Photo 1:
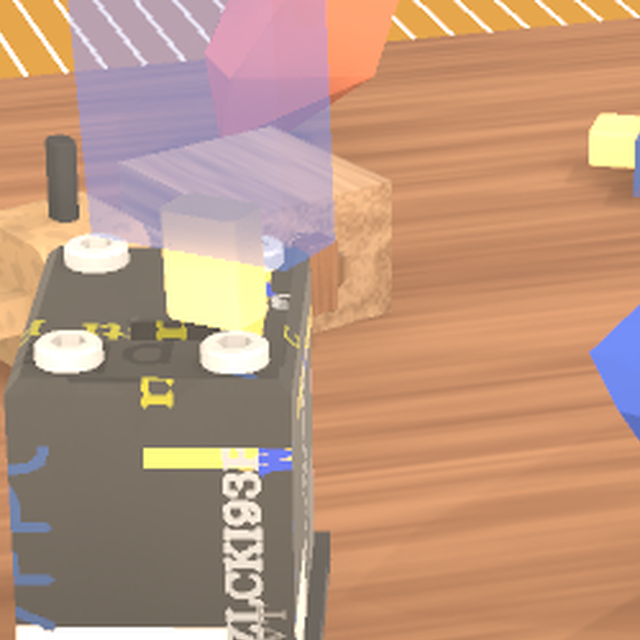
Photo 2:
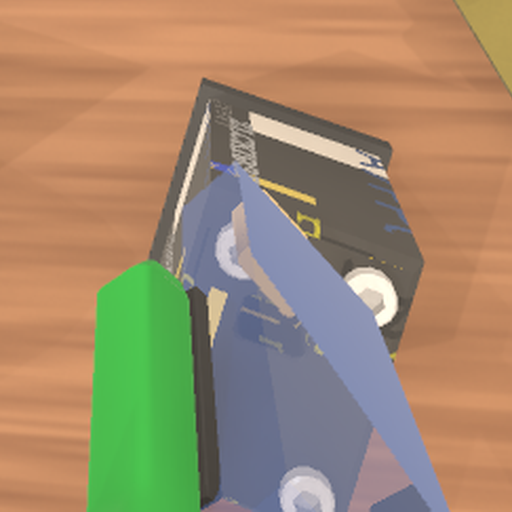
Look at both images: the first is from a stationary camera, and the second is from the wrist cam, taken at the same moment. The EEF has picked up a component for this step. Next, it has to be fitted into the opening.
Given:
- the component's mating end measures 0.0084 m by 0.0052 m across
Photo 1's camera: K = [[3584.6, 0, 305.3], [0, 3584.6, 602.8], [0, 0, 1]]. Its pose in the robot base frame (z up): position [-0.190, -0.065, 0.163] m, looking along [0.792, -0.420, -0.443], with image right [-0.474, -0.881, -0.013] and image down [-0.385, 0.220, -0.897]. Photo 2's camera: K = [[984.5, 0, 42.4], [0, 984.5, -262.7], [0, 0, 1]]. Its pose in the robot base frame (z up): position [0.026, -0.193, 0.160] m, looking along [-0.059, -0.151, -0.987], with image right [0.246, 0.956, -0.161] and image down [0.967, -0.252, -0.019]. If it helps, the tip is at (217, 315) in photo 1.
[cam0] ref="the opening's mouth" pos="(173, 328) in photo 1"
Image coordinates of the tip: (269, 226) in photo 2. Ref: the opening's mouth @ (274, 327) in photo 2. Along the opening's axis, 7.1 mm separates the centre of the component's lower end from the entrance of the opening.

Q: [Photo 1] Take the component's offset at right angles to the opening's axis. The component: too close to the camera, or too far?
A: Too close
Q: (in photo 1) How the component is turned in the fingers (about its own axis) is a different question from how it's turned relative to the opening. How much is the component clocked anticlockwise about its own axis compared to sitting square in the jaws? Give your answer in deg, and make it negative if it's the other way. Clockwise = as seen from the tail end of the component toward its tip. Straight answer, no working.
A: -2
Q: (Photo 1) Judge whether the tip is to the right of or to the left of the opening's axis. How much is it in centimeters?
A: Right, 0.41 cm
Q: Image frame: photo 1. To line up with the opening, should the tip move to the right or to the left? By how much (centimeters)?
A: Left, 0.41 cm
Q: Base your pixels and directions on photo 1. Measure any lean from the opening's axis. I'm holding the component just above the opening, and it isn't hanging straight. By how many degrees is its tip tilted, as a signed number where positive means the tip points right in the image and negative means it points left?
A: 2°
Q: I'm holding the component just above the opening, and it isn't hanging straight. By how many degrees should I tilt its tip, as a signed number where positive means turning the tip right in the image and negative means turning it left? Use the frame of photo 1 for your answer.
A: -2°
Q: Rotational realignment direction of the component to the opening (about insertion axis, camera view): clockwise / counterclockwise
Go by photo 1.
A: counterclockwise
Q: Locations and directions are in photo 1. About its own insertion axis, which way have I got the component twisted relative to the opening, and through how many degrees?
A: Clockwise, through 30 degrees.
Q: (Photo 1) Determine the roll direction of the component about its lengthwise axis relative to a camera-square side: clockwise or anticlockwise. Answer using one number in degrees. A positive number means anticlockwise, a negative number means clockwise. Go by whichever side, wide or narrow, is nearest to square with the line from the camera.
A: -36
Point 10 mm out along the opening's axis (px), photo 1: (170, 229)
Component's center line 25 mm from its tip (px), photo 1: (198, 48)
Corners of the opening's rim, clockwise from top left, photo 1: (130, 317), (220, 318), (216, 339), (125, 338)
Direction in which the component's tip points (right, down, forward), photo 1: [0.05, 0.90, 0.44]
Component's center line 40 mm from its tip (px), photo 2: (325, 486)
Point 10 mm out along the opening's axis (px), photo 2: (280, 378)
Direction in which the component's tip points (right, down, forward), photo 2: [0.12, 0.00, 0.99]
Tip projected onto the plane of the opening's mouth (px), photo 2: (265, 198)
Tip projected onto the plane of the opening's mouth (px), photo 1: (219, 388)
